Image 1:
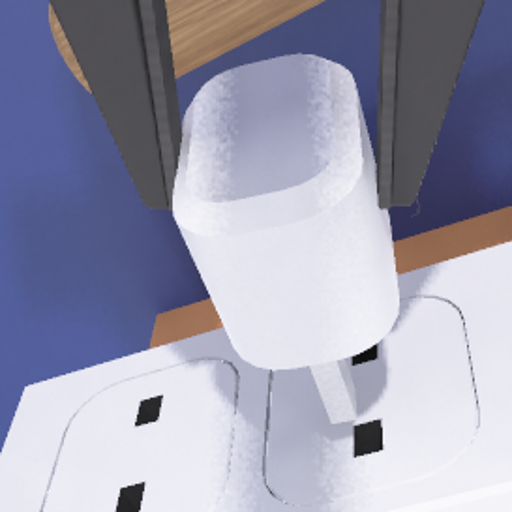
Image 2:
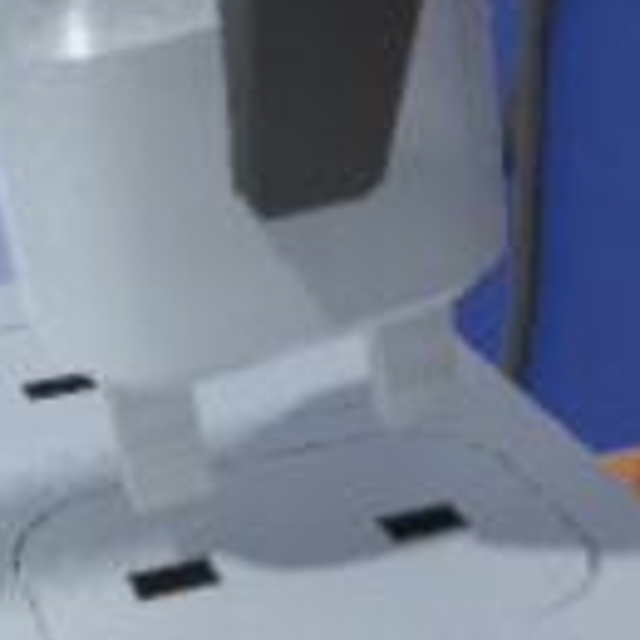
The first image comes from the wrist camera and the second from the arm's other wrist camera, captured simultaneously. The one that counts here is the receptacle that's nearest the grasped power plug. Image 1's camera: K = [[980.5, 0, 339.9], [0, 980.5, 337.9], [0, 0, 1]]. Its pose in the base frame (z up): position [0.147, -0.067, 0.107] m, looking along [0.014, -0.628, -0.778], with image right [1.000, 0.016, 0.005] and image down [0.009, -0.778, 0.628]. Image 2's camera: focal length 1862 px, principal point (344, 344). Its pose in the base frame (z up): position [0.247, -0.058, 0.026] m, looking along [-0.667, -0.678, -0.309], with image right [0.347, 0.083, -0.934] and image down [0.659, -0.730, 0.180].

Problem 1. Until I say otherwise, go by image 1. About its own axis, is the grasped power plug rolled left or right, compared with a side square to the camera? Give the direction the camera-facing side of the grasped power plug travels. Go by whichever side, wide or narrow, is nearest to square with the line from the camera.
left
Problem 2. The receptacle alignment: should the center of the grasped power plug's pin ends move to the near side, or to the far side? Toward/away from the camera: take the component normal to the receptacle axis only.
near side
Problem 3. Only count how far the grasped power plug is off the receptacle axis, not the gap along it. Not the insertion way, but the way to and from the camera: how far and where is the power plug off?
1 mm too far from the camera
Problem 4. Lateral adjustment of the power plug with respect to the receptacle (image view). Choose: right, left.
Right
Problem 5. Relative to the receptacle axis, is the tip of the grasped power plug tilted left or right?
left
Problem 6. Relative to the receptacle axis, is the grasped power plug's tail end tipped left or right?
right
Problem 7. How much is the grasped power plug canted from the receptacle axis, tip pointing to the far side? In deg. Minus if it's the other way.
9
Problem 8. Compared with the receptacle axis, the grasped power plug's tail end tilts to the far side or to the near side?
near side
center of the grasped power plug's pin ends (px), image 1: (341, 356)
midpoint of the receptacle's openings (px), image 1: (366, 391)
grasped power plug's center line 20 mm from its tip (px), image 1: (310, 267)
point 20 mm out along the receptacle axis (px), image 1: (323, 301)
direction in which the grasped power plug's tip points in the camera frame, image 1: [0.23, 0.67, 0.70]
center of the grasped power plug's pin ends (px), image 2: (297, 454)
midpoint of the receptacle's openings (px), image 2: (301, 550)
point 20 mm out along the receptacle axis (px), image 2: (287, 328)
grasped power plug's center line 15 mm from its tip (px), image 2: (271, 299)
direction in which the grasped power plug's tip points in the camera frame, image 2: [0.12, 0.84, 0.53]
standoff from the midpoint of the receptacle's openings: 8 mm
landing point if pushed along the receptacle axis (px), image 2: (302, 540)
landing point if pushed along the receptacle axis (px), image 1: (357, 391)
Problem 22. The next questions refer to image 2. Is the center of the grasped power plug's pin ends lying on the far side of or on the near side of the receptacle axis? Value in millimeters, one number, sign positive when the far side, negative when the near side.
2
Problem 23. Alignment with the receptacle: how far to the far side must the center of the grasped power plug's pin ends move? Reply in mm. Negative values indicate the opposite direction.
-2
